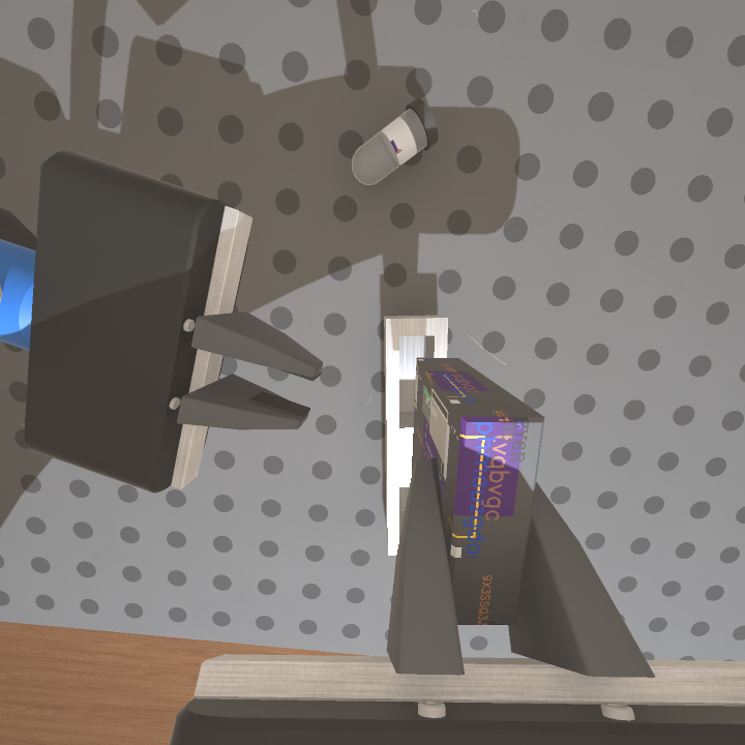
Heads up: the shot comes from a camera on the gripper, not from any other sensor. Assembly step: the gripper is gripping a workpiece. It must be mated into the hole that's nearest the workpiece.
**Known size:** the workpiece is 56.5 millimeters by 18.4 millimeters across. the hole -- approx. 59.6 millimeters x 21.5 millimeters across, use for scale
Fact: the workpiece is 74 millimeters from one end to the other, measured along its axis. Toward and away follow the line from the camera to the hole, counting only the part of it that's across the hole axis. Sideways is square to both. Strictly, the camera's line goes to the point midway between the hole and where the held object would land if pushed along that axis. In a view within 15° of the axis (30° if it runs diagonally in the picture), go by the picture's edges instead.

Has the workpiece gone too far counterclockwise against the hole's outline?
No
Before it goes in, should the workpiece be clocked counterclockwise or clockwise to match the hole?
counterclockwise
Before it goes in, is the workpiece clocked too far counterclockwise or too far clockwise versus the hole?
clockwise
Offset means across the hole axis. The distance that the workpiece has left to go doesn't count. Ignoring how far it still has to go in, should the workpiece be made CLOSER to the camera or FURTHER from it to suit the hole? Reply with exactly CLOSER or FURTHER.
CLOSER
